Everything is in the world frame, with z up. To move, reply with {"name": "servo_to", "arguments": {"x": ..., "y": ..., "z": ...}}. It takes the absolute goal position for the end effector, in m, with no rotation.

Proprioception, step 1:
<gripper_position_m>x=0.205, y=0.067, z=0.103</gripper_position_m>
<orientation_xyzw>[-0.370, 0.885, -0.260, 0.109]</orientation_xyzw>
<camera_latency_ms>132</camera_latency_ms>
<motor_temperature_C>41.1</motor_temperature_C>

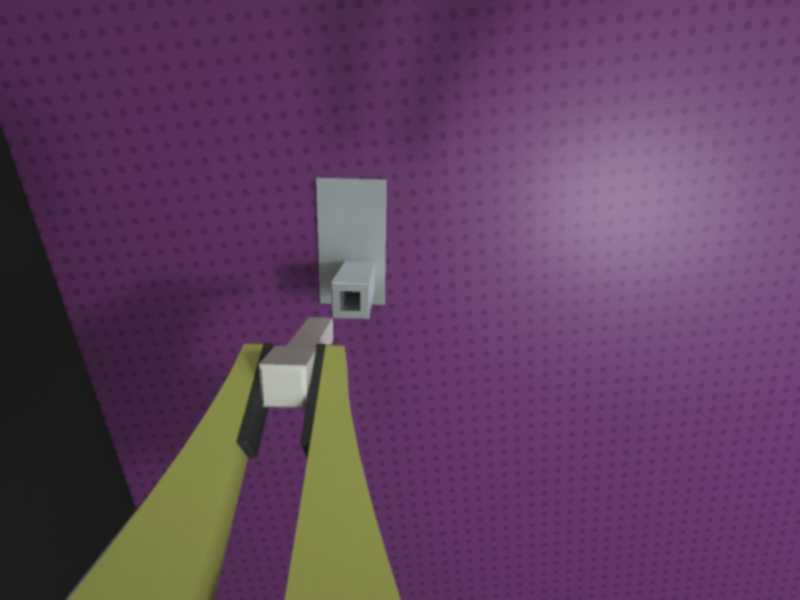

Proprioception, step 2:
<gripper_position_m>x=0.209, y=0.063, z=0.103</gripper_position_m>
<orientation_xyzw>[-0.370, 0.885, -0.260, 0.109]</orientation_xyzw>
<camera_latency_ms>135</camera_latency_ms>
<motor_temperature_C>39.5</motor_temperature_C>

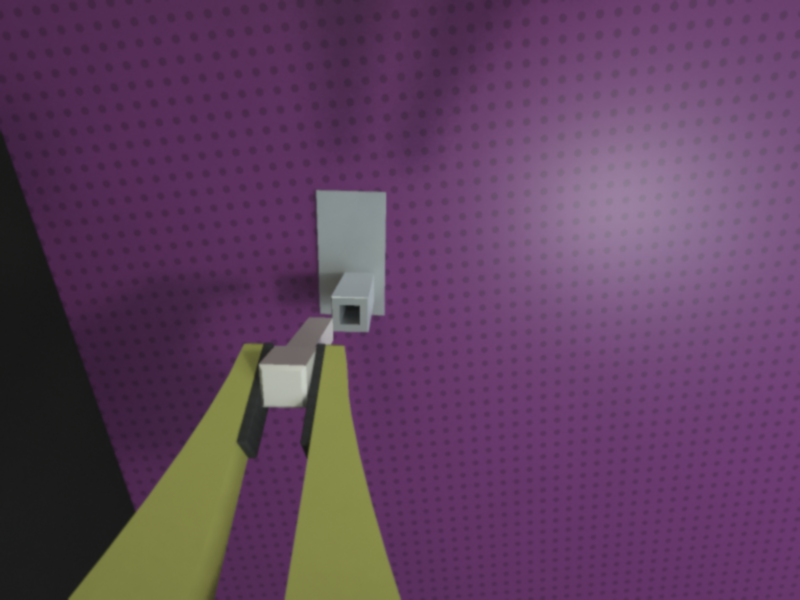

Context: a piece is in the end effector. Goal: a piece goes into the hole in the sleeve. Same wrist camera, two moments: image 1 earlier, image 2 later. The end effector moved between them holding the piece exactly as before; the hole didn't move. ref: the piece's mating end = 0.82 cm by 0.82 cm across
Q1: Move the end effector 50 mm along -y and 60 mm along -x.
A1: {"name": "servo_to", "arguments": {"x": 0.149, "y": 0.013, "z": 0.103}}
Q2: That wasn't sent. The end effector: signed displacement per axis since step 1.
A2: x=0.004, y=-0.004, z=0.000
